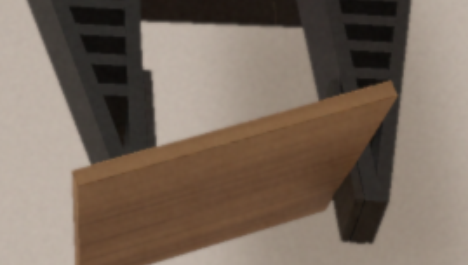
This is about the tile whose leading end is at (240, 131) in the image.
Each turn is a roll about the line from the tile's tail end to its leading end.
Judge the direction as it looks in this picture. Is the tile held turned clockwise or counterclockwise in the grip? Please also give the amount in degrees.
18° counterclockwise
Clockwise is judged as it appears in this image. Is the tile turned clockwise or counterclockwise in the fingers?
Counterclockwise
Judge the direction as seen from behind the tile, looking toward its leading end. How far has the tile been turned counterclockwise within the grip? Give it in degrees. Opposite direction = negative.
-18
